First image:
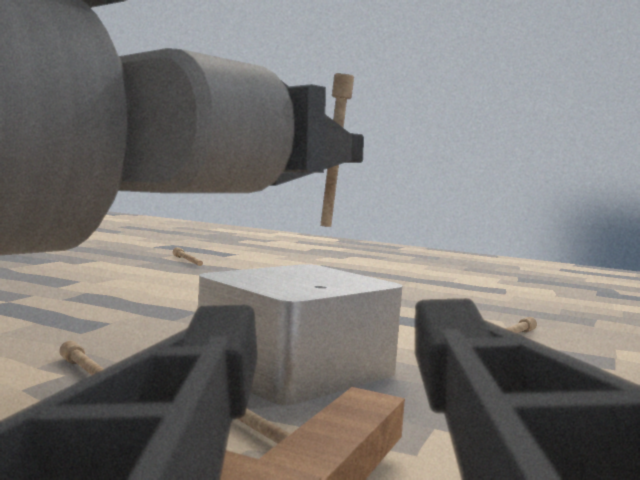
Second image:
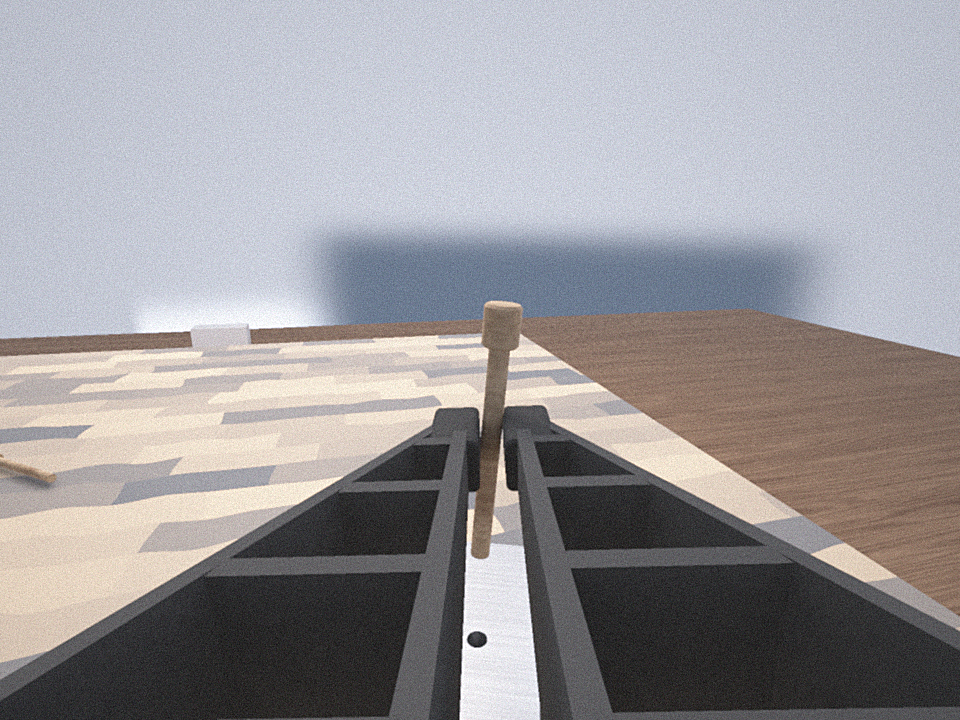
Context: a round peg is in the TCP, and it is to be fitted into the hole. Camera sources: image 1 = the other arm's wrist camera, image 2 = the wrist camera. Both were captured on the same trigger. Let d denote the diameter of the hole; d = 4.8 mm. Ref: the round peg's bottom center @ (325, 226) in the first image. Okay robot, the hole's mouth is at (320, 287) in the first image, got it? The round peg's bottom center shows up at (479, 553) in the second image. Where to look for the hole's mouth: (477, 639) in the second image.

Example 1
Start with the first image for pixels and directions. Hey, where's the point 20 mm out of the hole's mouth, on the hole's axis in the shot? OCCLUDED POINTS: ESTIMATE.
(324, 233)
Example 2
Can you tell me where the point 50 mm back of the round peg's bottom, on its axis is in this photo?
(342, 87)
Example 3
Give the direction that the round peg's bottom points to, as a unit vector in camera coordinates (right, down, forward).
[-0.12, 0.98, 0.16]
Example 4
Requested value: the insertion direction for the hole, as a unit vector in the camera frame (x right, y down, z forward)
[-0.07, 0.99, 0.12]
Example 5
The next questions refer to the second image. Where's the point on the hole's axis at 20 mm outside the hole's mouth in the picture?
(478, 565)
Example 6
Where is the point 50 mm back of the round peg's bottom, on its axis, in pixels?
(501, 327)
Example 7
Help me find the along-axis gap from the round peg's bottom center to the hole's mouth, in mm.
22.8 mm
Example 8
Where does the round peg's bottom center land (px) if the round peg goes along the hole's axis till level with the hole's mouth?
(478, 637)
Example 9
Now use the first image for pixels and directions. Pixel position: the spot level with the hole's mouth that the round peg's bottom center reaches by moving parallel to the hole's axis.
(321, 287)
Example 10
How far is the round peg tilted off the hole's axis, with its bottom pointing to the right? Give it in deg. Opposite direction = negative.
-3
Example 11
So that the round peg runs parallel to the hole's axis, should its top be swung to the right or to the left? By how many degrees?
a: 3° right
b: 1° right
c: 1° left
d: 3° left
d
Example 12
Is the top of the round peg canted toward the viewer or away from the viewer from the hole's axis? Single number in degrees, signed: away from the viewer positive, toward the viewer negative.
-2
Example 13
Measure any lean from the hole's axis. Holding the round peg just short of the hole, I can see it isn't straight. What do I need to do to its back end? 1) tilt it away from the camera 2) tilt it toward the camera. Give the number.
1
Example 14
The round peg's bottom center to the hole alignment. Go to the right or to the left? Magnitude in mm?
Left, 0.5 mm
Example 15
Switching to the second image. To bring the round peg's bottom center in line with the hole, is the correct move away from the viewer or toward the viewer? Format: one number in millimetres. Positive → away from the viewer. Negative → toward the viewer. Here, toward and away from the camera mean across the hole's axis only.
-0.4
